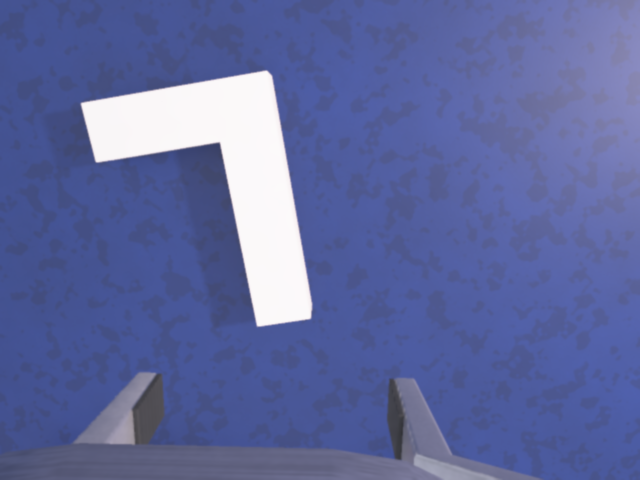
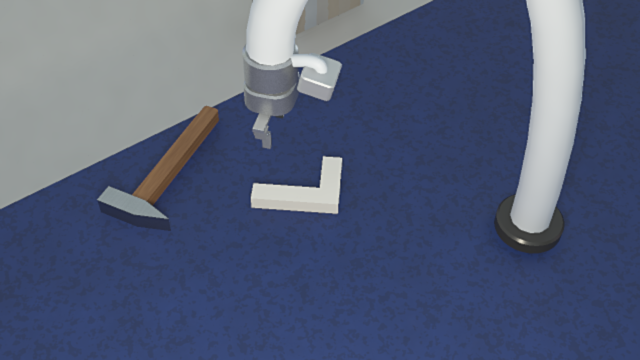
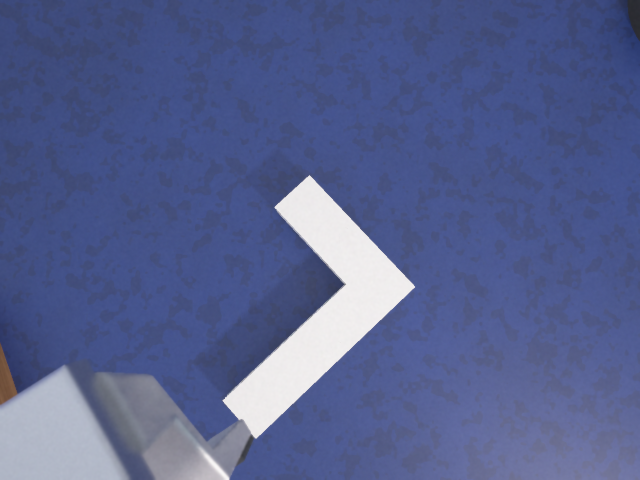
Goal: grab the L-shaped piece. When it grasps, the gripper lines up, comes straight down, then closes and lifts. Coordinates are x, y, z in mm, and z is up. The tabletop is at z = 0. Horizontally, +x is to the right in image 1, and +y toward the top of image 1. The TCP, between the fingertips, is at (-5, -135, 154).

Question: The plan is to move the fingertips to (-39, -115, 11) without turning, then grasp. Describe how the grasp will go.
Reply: A finger hits the L-shaped piece on the way in.
